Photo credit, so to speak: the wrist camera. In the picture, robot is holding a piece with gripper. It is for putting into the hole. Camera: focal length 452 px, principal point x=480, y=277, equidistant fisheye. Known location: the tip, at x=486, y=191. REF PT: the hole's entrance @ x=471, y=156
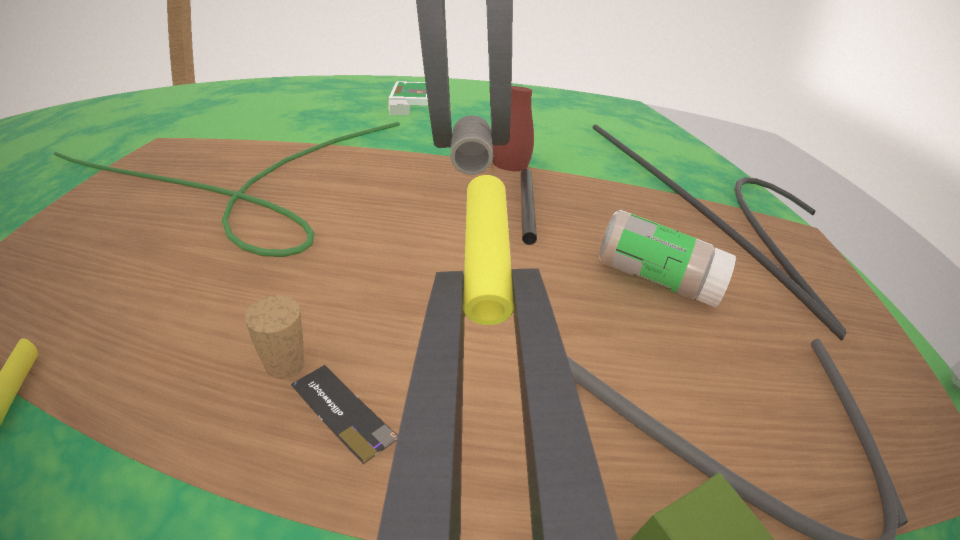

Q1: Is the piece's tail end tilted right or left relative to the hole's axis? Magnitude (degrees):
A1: 1 degree left
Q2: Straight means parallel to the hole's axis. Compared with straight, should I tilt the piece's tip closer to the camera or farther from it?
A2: Farther from the camera.
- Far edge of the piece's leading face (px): x=486, y=206
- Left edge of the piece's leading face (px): x=467, y=191
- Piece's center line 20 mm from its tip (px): x=487, y=232
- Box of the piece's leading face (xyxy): [467, 175, 505, 206]
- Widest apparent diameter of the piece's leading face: 38 px
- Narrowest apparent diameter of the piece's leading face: 31 px
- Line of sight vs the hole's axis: 26 degrees
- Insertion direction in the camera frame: [-0.02, -0.66, 0.75]
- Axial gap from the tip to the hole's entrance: 25 mm
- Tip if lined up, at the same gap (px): x=471, y=191
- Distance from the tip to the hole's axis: 5 mm
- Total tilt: 5 degrees
